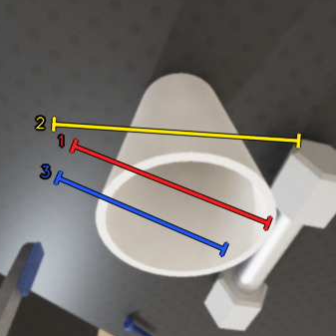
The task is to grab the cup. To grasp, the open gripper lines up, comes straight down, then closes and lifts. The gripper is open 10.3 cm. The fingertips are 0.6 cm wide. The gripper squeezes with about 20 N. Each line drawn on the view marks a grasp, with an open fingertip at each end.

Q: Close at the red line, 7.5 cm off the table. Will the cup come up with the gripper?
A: Yes
